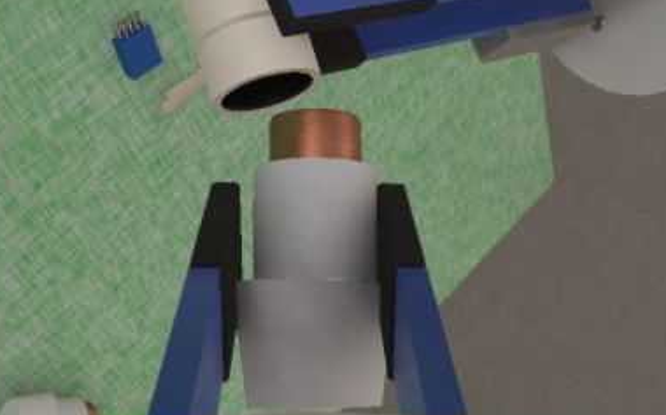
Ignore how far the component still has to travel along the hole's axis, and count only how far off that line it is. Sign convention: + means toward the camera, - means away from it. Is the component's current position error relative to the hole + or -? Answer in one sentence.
The error is +.
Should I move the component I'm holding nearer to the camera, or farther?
I should move it farther.
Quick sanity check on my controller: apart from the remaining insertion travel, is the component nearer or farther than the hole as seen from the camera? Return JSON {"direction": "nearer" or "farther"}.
{"direction": "nearer"}
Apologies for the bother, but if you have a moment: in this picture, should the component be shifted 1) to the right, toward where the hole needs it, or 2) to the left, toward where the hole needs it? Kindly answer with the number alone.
2
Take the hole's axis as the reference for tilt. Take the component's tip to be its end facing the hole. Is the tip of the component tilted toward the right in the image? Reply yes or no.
yes
